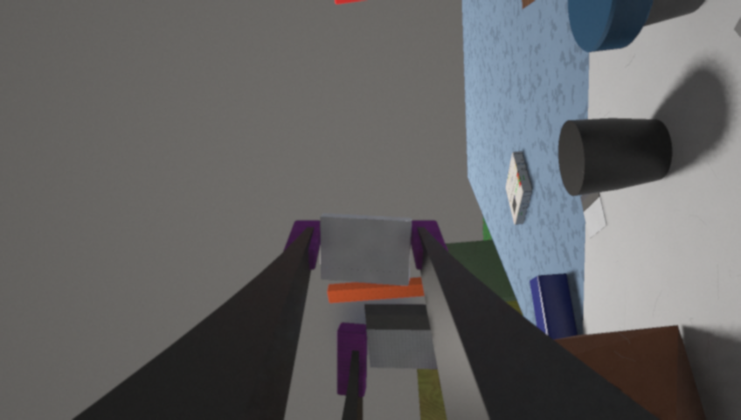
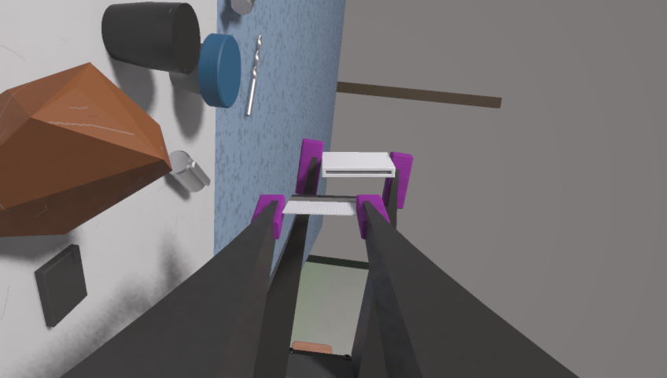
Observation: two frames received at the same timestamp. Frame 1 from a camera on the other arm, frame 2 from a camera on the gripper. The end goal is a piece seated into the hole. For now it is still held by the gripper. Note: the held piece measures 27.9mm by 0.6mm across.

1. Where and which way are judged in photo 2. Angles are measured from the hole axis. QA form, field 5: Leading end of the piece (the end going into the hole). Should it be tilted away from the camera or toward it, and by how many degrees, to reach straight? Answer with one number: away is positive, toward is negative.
-7.3°
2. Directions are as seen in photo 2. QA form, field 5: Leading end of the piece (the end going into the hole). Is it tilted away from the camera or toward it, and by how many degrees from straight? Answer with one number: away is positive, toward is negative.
7.3°
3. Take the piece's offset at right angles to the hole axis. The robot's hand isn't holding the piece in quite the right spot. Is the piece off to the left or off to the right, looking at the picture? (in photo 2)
It's off to the left.
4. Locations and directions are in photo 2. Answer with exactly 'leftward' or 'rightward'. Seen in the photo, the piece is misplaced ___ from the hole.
leftward
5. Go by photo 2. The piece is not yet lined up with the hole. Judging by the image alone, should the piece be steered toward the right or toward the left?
Toward the right
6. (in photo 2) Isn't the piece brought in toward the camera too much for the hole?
No
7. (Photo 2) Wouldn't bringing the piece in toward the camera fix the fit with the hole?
Yes
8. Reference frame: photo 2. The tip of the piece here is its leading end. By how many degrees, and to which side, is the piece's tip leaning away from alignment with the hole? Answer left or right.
3.8 degrees, right
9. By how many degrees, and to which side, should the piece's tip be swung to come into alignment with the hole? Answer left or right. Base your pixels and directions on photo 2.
3.8 degrees, left
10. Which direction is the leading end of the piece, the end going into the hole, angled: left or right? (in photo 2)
right
